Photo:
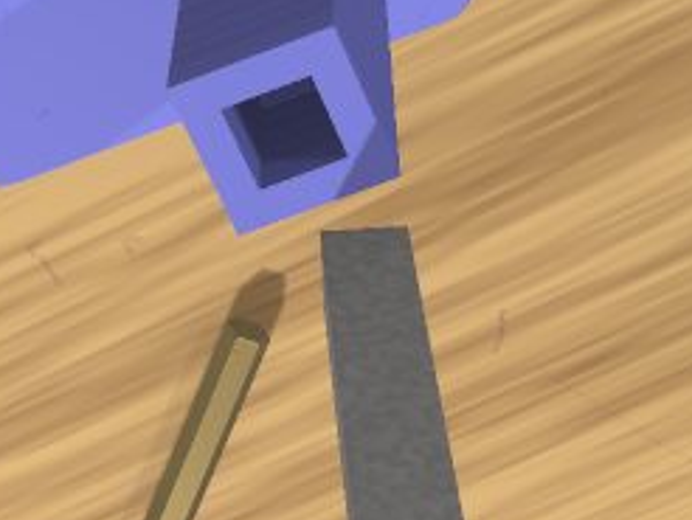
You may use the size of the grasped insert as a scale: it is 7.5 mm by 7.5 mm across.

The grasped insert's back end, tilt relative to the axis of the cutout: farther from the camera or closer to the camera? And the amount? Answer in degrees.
1 deg farther

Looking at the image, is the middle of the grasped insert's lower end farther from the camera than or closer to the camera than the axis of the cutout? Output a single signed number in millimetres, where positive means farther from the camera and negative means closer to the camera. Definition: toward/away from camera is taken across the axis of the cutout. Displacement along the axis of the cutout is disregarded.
12.5

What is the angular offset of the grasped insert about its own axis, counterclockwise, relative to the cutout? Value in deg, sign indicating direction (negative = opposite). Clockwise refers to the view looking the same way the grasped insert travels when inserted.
-20

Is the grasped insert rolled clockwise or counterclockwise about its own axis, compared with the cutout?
clockwise

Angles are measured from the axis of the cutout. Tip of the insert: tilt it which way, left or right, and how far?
3° to the right

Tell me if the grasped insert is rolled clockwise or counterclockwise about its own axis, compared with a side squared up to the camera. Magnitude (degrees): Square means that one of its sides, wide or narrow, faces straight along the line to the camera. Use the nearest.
6 deg clockwise
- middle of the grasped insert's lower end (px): [365, 266]
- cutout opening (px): [284, 133]
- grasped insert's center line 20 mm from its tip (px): [384, 397]
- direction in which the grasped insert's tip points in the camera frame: [-0.10, -0.49, 0.87]
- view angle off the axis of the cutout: 26 deg
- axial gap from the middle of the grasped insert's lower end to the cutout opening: 0.4 mm
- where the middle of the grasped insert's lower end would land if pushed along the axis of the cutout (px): [365, 263]
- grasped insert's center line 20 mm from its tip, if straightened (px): [370, 392]
